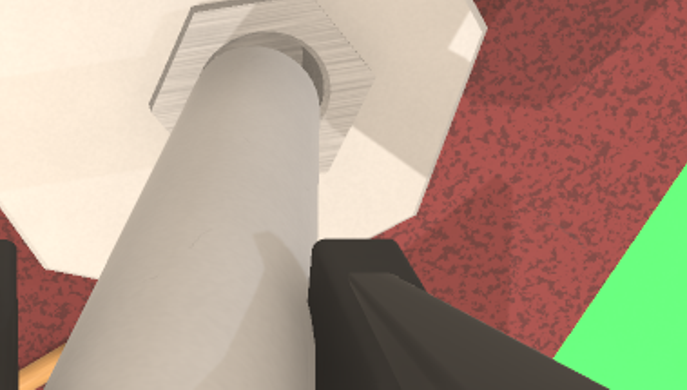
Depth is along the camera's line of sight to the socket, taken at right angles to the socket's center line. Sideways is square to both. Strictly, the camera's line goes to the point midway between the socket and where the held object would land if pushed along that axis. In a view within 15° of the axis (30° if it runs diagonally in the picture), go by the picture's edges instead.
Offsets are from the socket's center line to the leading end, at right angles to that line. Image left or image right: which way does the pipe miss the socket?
Image left

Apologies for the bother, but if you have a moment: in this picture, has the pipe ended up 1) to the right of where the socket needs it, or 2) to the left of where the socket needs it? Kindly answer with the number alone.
2

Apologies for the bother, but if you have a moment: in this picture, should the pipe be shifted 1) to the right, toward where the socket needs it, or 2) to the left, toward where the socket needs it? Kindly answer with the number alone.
1

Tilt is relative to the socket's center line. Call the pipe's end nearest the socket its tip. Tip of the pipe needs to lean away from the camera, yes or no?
No

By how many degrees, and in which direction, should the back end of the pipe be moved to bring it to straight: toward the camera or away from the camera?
15°, away from the camera

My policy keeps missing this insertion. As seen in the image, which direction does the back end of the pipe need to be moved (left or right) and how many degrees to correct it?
Right, 10 degrees
